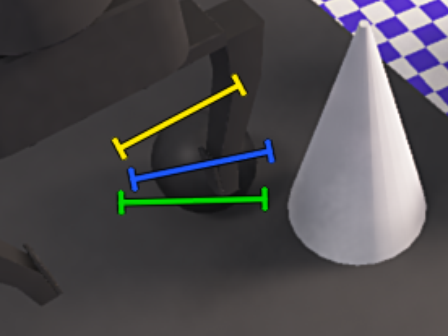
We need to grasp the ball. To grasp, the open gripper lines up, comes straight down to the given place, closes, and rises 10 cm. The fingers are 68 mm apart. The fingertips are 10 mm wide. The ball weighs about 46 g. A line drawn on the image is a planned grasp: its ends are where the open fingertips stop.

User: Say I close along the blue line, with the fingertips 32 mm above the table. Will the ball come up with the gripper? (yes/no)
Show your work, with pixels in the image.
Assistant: Open fingertips: [133, 179] and [269, 151]
Way in: clear.
The fingers overlap it by 20 mm from their tips.
Width at the pads: 50 mm
Once gripped, the pads press on it about 10° from head-on.
Weight: about 46 g
Center of mass: [204, 161], 7 mm horizontally from the middle of where it's gripped
The pads can hold that.
Answer: yes
